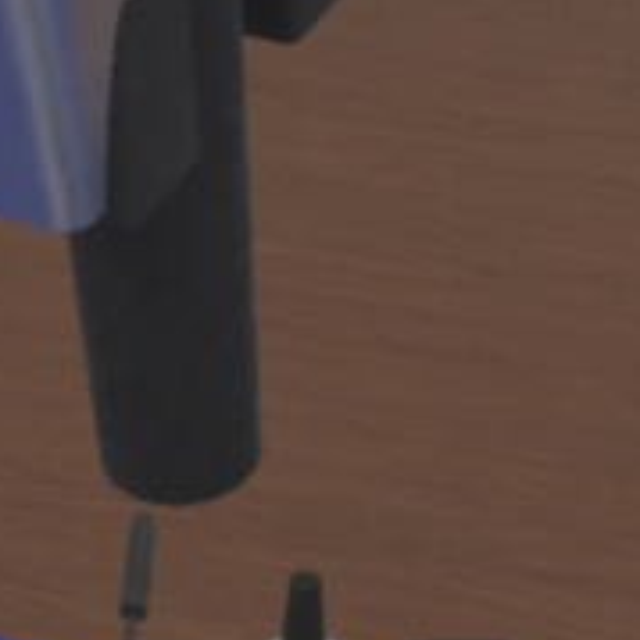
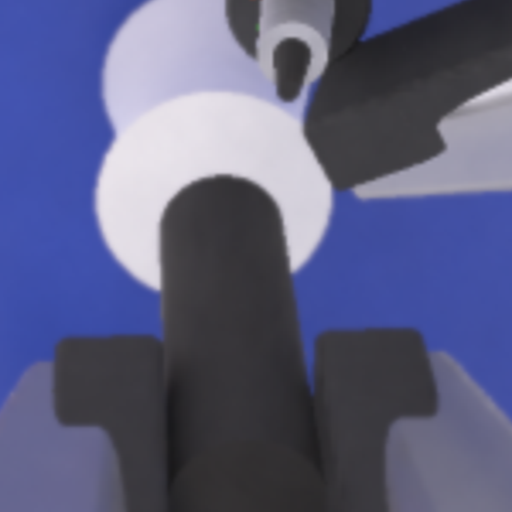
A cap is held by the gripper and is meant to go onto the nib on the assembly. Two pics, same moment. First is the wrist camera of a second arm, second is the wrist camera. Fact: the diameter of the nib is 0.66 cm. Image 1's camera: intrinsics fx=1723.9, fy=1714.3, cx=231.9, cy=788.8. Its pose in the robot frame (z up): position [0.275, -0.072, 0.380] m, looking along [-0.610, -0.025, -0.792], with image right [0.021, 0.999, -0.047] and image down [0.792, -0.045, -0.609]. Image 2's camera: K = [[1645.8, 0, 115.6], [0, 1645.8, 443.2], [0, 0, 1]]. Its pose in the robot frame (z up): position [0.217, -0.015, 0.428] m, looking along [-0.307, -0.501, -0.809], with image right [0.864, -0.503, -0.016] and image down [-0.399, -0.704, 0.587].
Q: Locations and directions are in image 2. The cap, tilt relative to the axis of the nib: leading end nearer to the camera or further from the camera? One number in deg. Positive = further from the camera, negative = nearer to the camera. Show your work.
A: If it were straight, the cap would be seen about 30° from end-on
It's seen about 29° from end-on
Its rear end leans 30 - 29 = 1° nearer to the camera, so its leading end points further from the camera
Answer: 1

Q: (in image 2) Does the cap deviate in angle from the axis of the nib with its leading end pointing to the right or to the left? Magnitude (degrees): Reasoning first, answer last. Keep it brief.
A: Leading end at (221, 229)
30 mm back along its center line: (240, 433)
If it were straight, that would be at (187, 438)
The difference has a component of 52.1 px to the right
At about 14.17 px/mm, that's 52.1 / 14.17 = 3.7 mm
Its rear end leans asin(3.7 / 30) = 7° that way, so its leading end points to the left
Answer: 7° left

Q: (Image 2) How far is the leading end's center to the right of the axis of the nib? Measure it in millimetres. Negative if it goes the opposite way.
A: -4.0

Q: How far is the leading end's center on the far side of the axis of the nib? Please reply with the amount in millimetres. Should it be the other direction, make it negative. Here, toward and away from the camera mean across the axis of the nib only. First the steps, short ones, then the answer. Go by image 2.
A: Image 2: leading end at (221, 229), nib at (288, 91)
Image 1: leading end at (181, 452), nib at (305, 580)
Let g be the gap along the axis, d the offset away from image 2's camera, and s the offset to the right in image 2
s ≈ -4.0 mm
In image 2 it looks 12.0 mm out along the axis: 0.42 g + 0.91 d + 0.03 s = 12.0
In image 1 it looks 8.1 mm out along the axis: 0.78 g + 0.32 d - 0.54 s = 8.1
Solving: g = 2.7 mm, d = 12.1 mm
Answer: 12.1
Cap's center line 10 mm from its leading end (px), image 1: (169, 328)
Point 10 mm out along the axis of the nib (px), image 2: (282, 146)
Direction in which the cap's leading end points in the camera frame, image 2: [0.01, -0.59, 0.81]
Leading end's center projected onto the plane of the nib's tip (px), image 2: (223, 214)
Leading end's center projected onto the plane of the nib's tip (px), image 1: (182, 485)
